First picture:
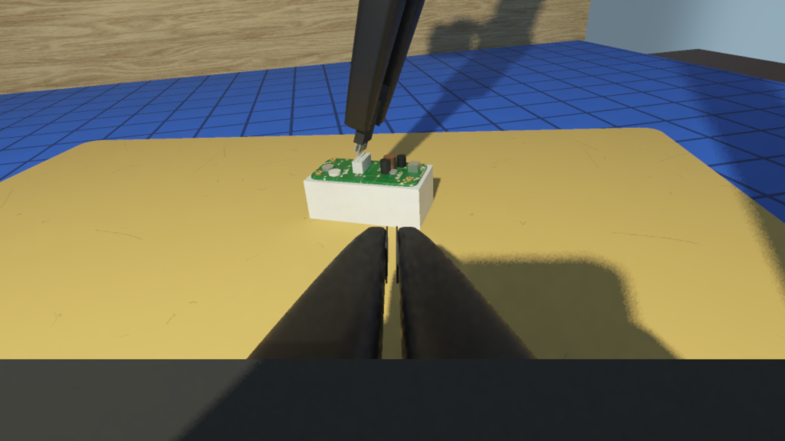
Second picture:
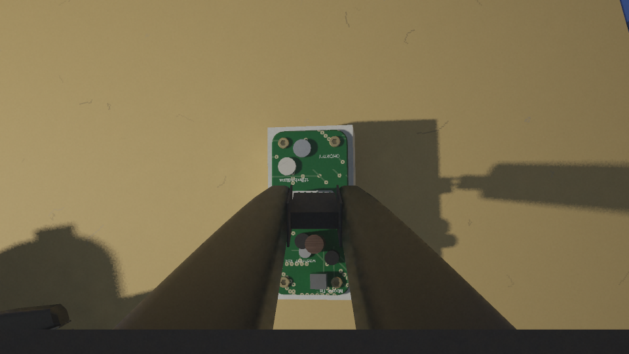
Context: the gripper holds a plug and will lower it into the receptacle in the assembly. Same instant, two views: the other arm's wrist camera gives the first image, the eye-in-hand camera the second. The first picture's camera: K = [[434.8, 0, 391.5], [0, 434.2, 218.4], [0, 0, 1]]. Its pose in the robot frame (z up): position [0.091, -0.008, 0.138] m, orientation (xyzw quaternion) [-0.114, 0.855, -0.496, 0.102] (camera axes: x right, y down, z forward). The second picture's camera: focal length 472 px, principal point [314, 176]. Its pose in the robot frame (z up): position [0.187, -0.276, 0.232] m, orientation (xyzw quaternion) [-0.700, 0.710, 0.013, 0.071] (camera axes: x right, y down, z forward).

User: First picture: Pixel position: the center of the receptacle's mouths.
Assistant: [361, 157]

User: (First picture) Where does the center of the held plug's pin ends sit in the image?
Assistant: [360, 150]

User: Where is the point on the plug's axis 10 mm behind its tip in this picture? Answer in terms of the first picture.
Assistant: [363, 136]

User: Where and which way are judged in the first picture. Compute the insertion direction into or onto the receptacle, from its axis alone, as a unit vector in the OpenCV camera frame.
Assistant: [0.06, 0.87, 0.49]

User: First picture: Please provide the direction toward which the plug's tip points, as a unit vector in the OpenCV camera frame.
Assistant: [-0.26, 0.85, 0.46]

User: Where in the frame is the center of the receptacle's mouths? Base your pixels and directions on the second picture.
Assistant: [312, 198]

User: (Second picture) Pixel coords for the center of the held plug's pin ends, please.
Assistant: [314, 195]

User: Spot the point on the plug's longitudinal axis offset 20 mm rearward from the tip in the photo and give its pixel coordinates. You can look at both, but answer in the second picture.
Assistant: [314, 209]

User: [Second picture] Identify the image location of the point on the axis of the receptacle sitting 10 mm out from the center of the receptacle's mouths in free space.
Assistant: [308, 197]

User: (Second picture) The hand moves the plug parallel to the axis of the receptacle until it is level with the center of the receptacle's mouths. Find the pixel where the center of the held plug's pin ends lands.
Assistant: [315, 196]

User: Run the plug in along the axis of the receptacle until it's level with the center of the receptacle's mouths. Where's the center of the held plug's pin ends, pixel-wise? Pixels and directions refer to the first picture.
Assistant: [360, 156]

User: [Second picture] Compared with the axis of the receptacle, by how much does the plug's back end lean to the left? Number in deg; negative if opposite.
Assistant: -7

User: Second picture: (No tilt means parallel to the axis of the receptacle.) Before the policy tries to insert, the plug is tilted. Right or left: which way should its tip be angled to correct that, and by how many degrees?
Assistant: Right, 7 degrees

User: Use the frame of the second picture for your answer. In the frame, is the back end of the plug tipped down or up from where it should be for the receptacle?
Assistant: down

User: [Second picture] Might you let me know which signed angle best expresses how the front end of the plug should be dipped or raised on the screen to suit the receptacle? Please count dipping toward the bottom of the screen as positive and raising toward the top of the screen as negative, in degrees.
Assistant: +17°

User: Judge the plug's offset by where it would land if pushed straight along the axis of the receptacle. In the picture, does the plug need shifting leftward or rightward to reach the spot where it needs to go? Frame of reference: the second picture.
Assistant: It needs shifting leftward.

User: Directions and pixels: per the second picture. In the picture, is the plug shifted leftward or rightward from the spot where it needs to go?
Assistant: It's shifted rightward.
